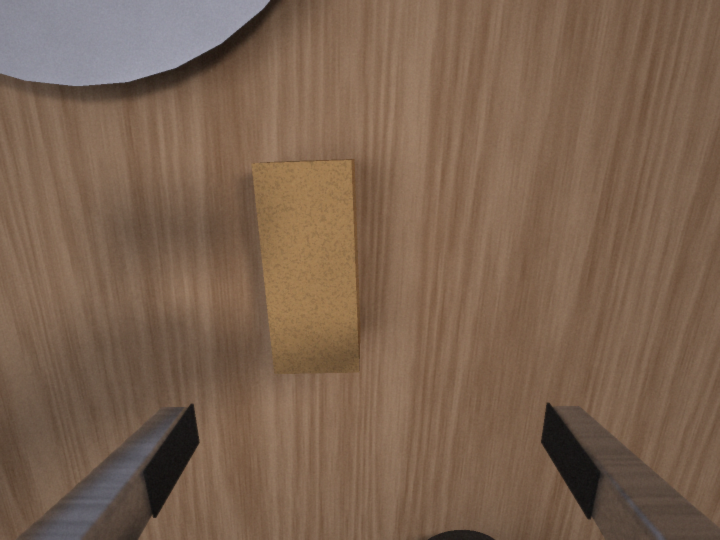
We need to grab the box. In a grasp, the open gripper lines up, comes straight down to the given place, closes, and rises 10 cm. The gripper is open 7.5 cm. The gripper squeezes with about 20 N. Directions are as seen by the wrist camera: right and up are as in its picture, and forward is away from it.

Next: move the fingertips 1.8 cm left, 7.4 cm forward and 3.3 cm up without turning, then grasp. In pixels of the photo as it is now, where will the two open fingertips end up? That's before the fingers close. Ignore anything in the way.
[229, 271] and [413, 269]

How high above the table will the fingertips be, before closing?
3.3 cm

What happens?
It's held firmly, and lifts cleanly.
